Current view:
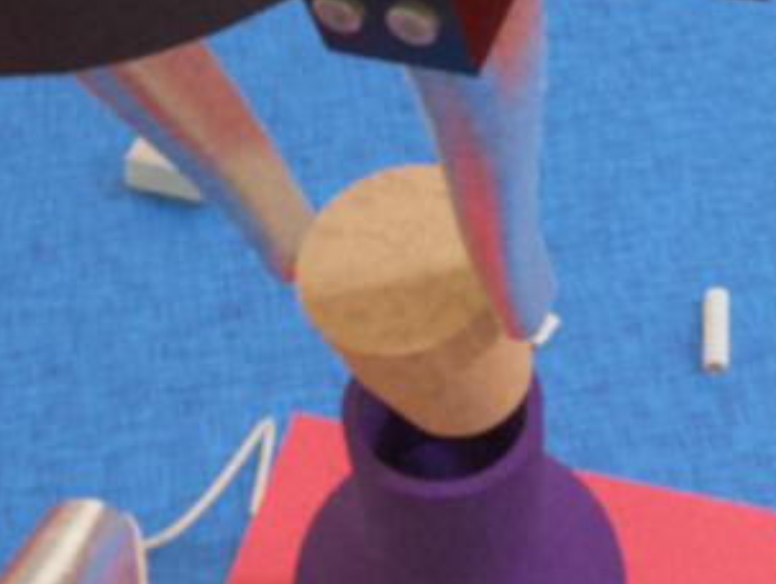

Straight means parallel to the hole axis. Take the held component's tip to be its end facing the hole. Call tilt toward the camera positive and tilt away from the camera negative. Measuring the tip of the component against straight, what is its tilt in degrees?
-6°
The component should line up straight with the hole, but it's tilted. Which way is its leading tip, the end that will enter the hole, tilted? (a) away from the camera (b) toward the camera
a
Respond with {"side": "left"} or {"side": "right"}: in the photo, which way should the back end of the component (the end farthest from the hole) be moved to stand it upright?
{"side": "right"}
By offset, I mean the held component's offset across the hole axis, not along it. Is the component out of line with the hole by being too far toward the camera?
Yes
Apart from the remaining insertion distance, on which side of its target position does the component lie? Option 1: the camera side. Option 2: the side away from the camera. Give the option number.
1
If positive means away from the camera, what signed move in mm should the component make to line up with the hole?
+3.2 mm
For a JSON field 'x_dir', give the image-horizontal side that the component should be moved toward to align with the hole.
left
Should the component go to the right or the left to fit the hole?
It should go to the left.
